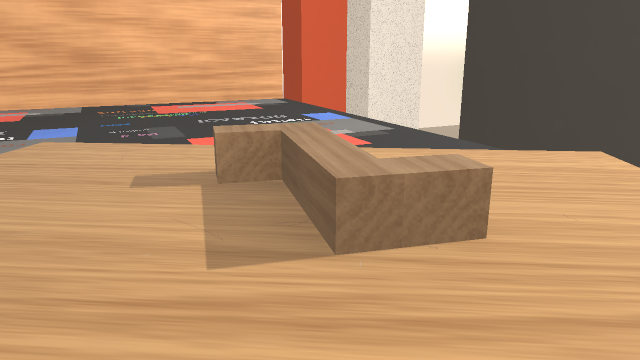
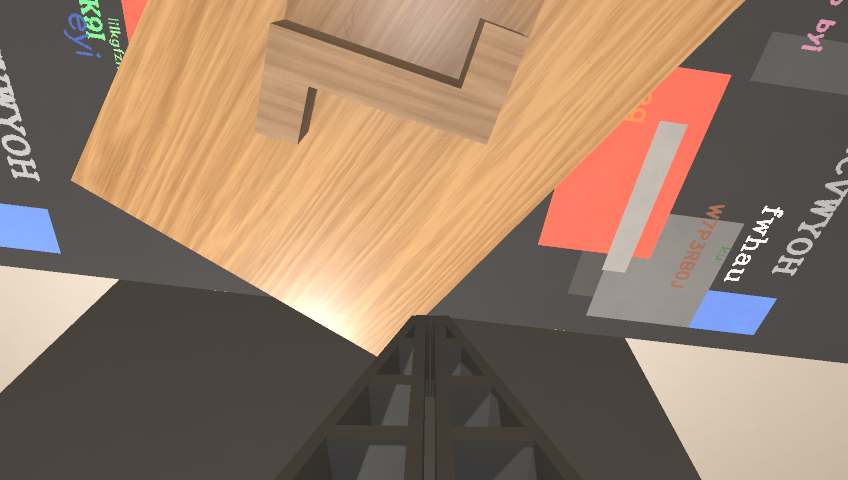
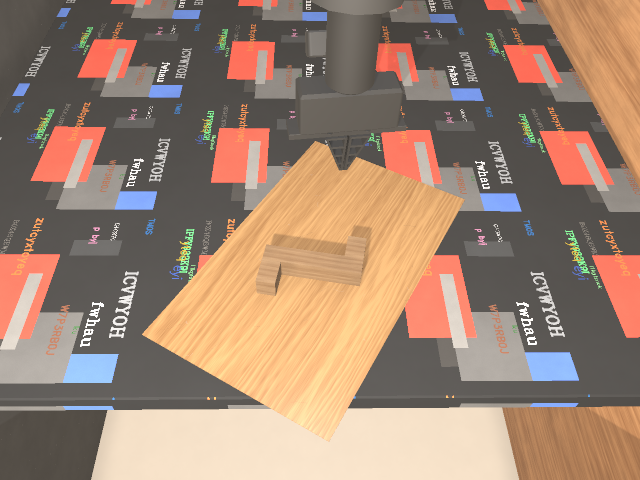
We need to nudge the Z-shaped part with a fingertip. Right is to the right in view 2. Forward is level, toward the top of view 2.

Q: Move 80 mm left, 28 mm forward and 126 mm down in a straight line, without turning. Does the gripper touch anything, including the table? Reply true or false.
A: false
